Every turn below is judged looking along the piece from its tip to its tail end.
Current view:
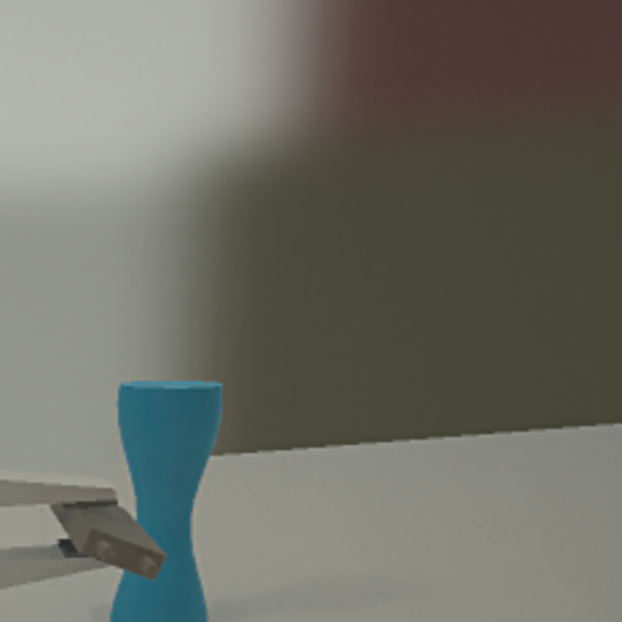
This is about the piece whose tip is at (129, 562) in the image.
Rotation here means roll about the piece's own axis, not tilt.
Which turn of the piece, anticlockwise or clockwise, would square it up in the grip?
Anticlockwise
